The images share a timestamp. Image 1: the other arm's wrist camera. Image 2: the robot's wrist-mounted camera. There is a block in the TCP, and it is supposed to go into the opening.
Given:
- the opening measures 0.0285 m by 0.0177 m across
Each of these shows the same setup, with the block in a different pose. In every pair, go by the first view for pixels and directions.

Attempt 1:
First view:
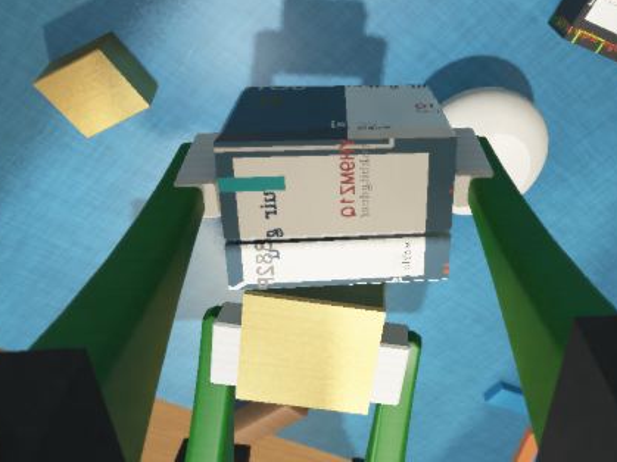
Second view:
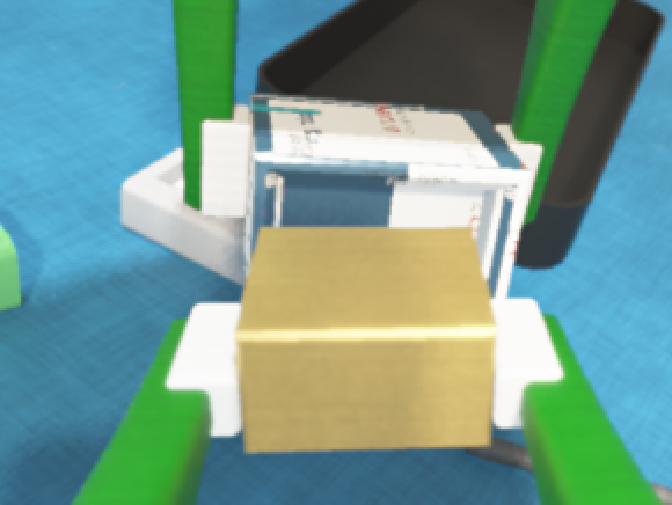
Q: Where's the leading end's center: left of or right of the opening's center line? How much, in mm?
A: 4 mm left
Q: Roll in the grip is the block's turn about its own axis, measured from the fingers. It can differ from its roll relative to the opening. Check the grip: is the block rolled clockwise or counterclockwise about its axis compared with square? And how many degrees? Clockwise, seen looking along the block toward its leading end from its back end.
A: 0.0°
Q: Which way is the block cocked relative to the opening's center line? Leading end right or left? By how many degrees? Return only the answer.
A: 7.8° right

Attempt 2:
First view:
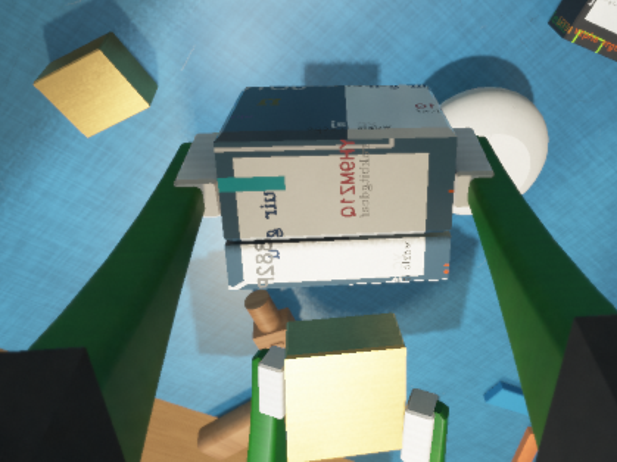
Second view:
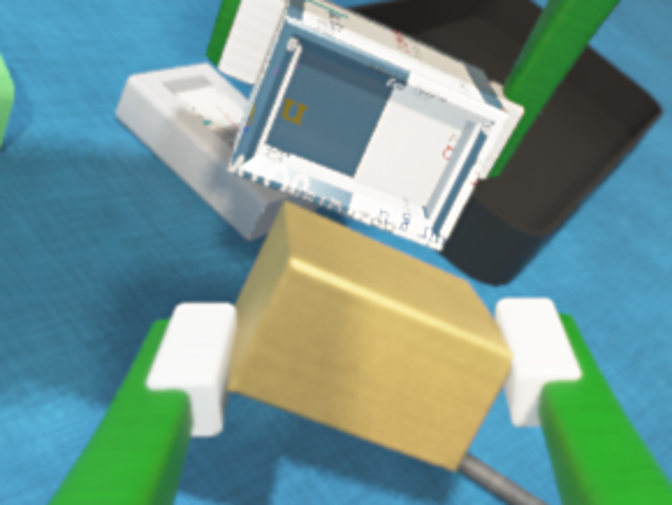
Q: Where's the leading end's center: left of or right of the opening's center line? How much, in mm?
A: 0 mm
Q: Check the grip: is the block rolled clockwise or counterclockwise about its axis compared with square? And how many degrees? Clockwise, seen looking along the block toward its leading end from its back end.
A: 26.6° clockwise
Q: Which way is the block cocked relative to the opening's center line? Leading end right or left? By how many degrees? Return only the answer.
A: 0.4° right
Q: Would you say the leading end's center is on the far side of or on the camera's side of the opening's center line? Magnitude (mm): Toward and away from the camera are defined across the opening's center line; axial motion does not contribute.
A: 9 mm to the far side

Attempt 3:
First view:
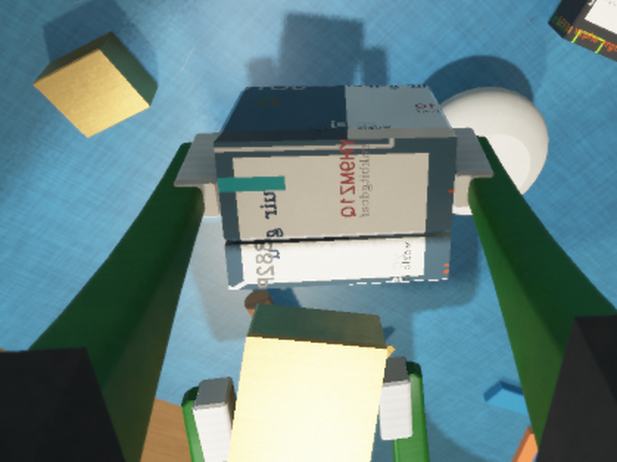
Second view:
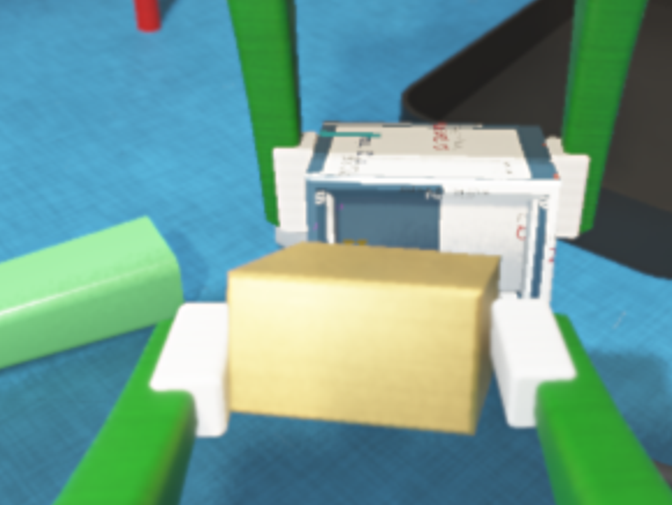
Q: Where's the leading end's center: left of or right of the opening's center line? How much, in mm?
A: 4 mm left
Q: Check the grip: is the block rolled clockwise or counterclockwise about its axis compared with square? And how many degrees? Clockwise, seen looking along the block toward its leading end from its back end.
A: 2.7° clockwise
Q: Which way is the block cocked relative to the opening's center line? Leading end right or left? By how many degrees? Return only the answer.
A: 10.2° right
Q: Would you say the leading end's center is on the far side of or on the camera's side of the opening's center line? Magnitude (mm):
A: 2 mm to the camera's side
